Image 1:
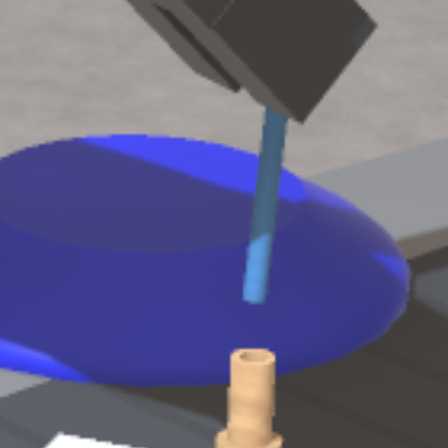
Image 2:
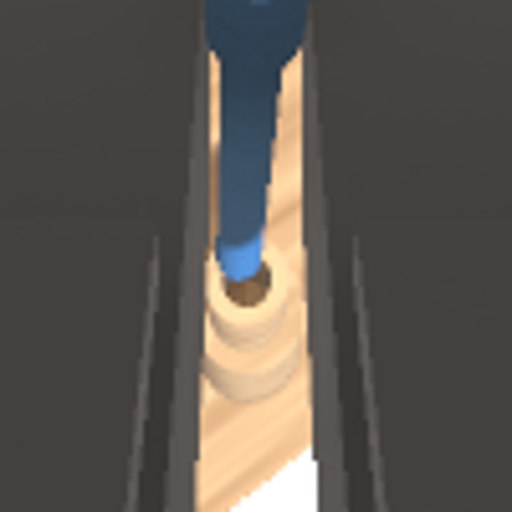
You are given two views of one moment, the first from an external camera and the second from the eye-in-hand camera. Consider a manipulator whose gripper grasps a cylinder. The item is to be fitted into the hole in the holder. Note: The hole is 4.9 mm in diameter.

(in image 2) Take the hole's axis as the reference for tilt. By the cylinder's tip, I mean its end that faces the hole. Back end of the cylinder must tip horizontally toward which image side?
Left
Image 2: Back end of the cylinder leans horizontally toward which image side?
Right
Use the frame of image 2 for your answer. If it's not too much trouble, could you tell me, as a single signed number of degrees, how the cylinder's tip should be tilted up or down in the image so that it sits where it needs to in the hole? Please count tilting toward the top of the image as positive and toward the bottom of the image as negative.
+4°
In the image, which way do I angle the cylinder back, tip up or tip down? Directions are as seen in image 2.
Tip up
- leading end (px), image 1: (253, 301)
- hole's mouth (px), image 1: (253, 356)
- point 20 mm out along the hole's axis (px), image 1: (258, 254)
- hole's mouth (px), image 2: (246, 279)
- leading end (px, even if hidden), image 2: (238, 257)
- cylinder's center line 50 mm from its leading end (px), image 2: (252, 57)
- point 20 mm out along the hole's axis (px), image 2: (245, 236)
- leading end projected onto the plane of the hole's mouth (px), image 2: (239, 279)
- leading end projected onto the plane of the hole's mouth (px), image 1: (251, 355)
